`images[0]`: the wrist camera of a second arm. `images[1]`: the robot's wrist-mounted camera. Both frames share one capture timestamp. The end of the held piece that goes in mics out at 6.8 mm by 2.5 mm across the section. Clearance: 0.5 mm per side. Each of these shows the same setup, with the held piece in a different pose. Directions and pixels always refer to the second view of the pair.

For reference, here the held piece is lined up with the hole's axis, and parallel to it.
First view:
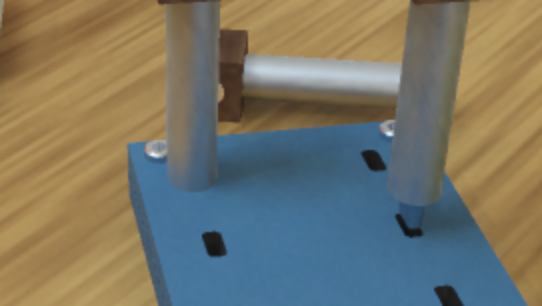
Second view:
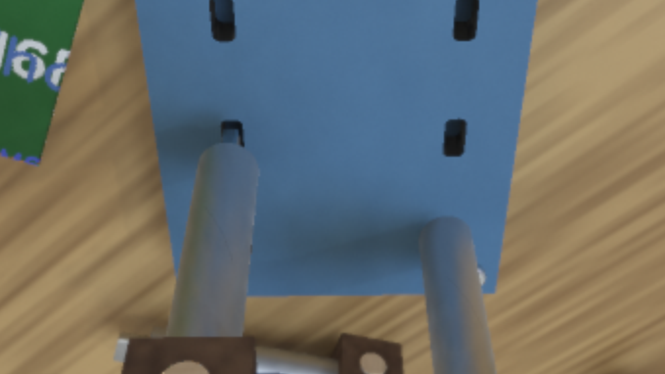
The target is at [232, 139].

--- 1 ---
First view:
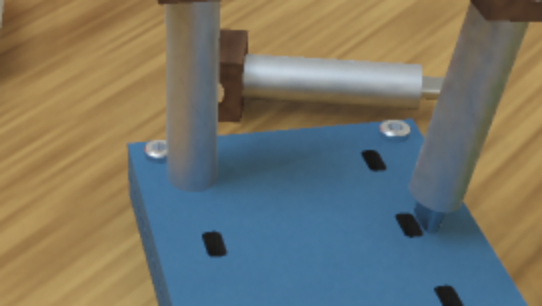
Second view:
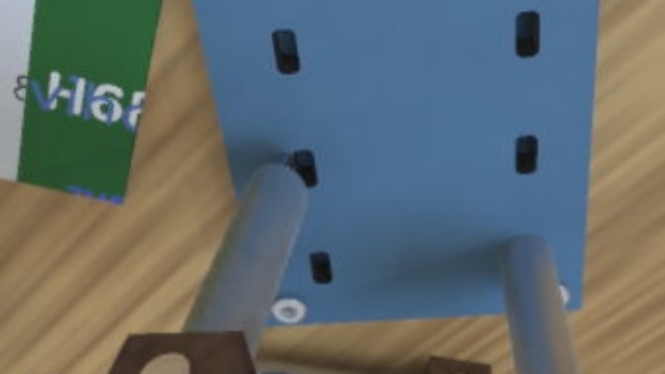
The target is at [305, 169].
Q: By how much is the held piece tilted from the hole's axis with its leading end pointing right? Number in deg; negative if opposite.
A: 9
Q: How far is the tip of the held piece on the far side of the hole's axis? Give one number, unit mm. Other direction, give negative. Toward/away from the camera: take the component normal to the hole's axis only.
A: 0

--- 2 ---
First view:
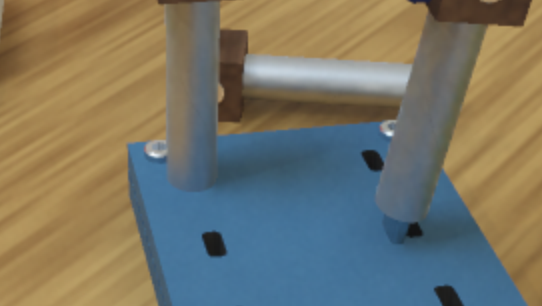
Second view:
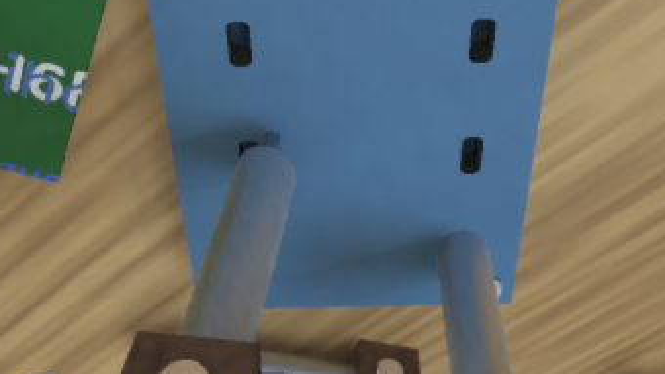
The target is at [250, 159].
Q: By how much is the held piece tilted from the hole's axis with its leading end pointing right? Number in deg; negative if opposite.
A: 8
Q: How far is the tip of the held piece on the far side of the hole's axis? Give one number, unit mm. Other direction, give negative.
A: -3

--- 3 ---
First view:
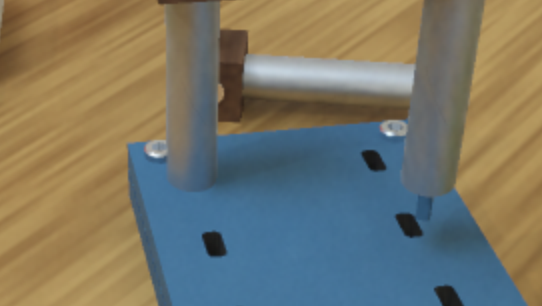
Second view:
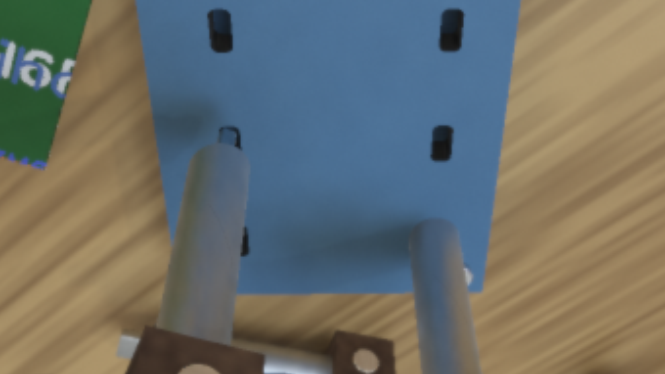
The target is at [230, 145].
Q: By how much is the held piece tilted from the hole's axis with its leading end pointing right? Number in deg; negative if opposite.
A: 0
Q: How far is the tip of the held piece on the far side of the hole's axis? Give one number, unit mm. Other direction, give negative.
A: -5

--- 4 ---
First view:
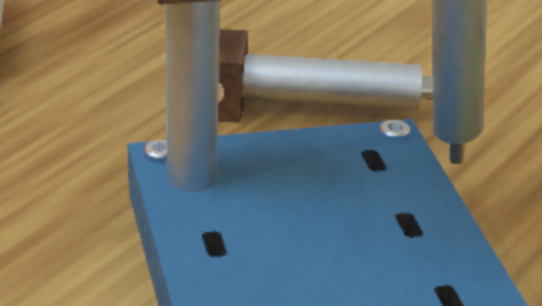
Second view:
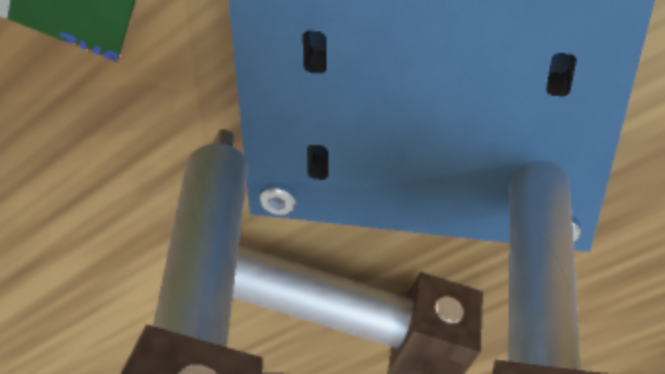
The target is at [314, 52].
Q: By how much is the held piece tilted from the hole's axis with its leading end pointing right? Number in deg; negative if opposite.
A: -8
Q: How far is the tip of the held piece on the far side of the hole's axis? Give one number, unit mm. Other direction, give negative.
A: 22
